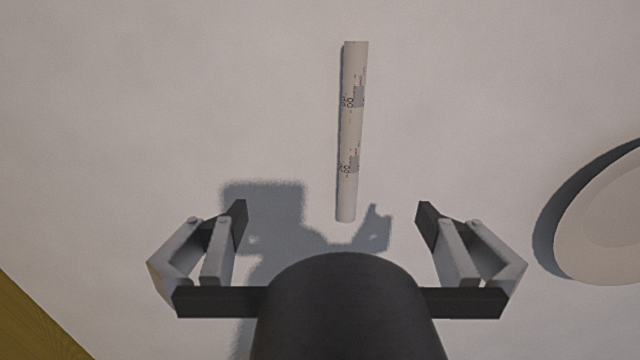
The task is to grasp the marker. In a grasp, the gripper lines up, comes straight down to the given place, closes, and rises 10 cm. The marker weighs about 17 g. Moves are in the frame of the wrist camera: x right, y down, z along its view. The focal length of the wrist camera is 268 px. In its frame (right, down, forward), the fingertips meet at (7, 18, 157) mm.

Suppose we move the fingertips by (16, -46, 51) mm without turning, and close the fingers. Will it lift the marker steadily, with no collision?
Yes

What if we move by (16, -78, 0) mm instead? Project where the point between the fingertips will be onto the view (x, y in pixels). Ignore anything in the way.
(359, 77)

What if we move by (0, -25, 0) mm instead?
(332, 168)

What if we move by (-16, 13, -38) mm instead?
(301, 250)

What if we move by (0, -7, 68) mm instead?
(328, 192)

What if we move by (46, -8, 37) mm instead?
(394, 193)

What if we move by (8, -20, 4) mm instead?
(344, 176)

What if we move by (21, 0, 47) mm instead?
(356, 203)

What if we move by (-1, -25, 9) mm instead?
(329, 169)
